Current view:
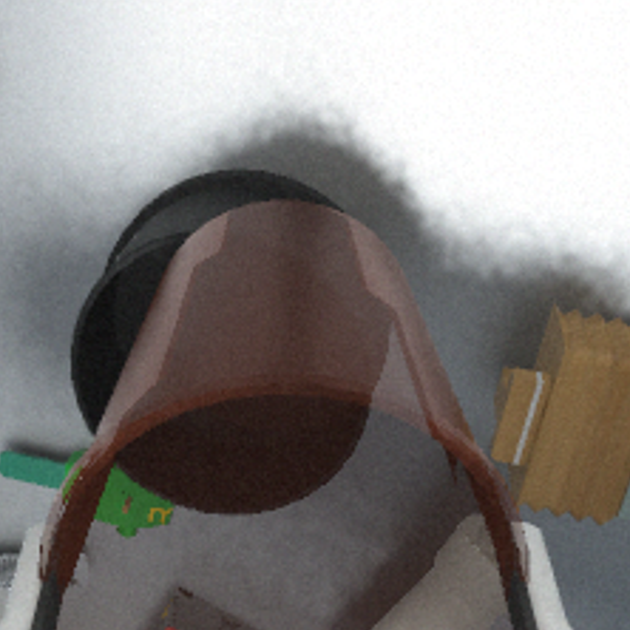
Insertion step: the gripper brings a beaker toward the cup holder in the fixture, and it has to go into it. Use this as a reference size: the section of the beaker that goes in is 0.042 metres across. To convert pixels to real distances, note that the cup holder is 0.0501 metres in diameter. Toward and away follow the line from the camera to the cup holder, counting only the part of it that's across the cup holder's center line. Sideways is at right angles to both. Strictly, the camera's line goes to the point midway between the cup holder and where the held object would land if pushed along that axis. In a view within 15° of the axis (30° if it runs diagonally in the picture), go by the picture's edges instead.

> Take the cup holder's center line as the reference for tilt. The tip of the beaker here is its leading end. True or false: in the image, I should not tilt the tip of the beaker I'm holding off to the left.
True
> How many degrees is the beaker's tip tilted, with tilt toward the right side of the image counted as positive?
-9°
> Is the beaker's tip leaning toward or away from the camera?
It's leaning toward the camera.
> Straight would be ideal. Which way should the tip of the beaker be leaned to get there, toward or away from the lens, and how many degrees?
Away from the lens, 5°
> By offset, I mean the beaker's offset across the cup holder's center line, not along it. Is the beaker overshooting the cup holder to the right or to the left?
right
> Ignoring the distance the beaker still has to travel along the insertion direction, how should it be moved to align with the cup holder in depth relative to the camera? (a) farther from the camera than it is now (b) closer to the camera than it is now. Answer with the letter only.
a
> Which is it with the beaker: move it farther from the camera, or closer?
Move it farther from the camera, 16 mm.
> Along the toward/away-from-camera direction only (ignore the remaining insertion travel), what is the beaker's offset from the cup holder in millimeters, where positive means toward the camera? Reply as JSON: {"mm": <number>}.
{"mm": 16}
